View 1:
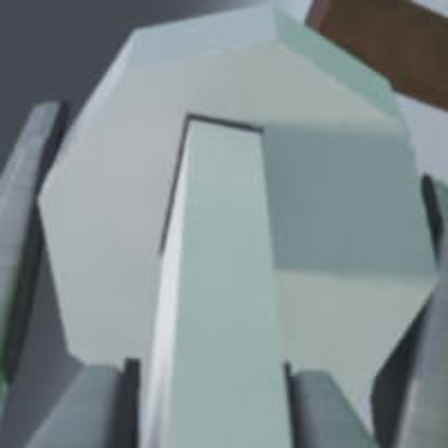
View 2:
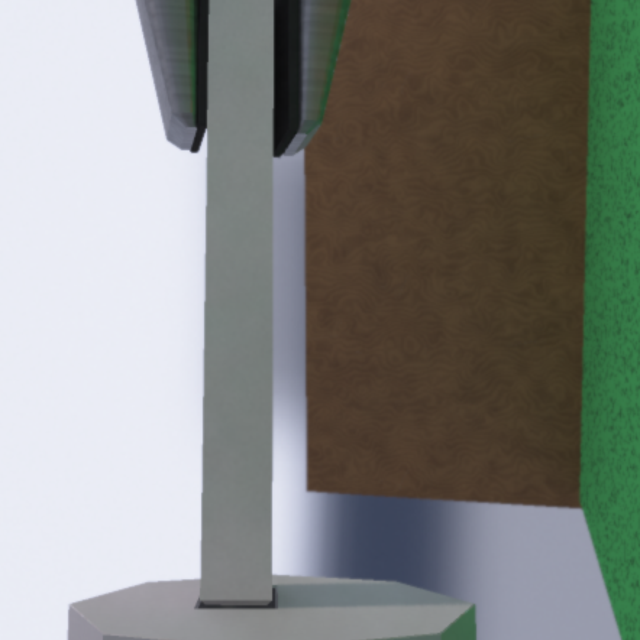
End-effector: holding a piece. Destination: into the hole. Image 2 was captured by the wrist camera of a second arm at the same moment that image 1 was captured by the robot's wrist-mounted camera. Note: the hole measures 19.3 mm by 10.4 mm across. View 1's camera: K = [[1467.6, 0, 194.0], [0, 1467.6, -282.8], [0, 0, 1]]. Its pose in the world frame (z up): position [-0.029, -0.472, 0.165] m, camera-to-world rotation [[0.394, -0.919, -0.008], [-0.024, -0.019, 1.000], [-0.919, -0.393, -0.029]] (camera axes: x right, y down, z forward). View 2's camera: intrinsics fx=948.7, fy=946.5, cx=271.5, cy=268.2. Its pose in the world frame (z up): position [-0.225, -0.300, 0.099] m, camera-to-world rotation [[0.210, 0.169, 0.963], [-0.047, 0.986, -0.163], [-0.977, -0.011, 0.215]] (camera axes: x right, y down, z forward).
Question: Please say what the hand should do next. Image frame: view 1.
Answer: It's lined up and straight, so guide it straight in.
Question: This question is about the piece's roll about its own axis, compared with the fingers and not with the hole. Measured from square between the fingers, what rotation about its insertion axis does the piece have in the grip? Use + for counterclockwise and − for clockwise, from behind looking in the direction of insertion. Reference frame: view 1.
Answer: -10°
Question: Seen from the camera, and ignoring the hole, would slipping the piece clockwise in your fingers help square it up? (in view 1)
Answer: No
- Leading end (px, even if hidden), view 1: [212, 192]
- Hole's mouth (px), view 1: [212, 191]
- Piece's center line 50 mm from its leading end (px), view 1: [209, 349]
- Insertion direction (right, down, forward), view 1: [0.02, 0.00, 1.00]
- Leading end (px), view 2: [238, 594]
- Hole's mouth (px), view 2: [238, 596]
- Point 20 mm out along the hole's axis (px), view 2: [239, 453]
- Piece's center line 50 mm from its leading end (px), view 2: [241, 249]
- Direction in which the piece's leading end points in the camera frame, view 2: [0.00, 0.98, -0.18]
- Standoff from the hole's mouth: 0.2 mm
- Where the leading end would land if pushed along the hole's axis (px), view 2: [238, 596]
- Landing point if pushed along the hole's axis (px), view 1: [212, 192]
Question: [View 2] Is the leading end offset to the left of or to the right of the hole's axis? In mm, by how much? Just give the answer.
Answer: 0.0 mm
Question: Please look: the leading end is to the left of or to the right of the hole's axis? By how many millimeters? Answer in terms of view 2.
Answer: 0.0 mm
